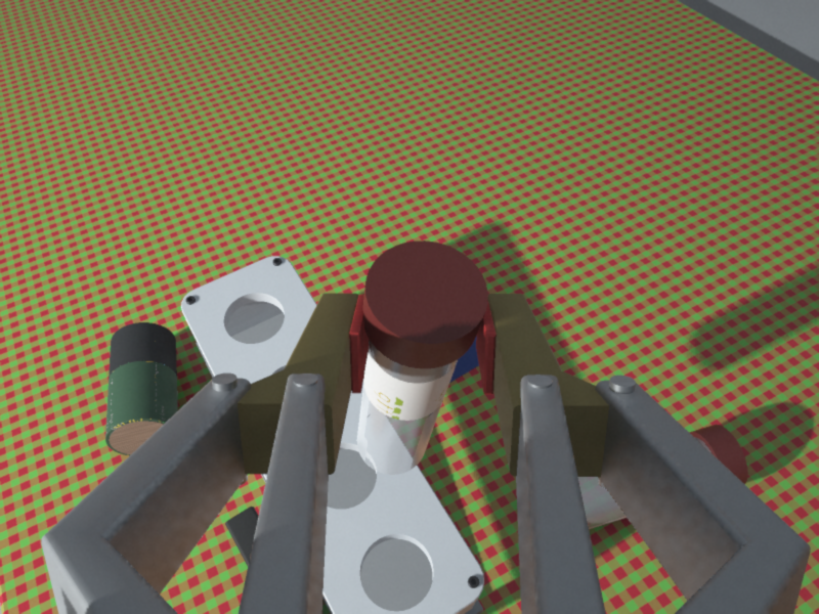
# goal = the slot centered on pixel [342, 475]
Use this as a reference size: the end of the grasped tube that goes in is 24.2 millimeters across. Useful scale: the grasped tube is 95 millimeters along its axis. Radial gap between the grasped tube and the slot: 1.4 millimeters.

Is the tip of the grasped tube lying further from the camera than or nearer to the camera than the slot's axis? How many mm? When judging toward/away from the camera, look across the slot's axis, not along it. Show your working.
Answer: Leading end at (391, 442), slot at (342, 475)
Gap along the axis ≈ 36.7 mm
Pushed straight in, it lands at (391, 477)
Its miss has a component of 7.5 px nearer to the camera
Scale that way ≈ 2.46 px/mm
Offset = 7.5 / 2.46 = 3.0 mm
Answer: Nearer, 3.0 mm
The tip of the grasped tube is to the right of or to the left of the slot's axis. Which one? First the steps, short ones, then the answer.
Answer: Leading end at (391, 442), slot at (342, 475)
Gap along the axis ≈ 36.7 mm
Pushed straight in, it lands at (391, 477)
Its miss has a component of 48.8 px to the right
Scale that way ≈ 2.55 px/mm
Offset = 48.8 / 2.55 = 19.1 mm
Answer: Right
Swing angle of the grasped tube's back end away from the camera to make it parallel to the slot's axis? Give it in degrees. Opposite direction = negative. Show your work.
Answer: If it were straight, the grasped tube would be seen about 22° from end-on
It's seen about 22° from end-on
Its back end leans 22 - 22 = 0°
Answer: 0
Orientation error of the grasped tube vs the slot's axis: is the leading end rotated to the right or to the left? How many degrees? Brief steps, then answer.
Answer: Leading end at (391, 442)
50 mm back along its center line: (406, 377)
If it were straight, that would be at (391, 376)
The difference has a component of 15.3 px to the right
At about 3.46 px/mm, that's 15.3 / 3.46 = 4.4 mm
Its back end leans asin(4.4 / 50) = 5° that way, so its leading end points to the left
Answer: Left, 5°
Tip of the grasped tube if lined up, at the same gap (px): (336, 439)
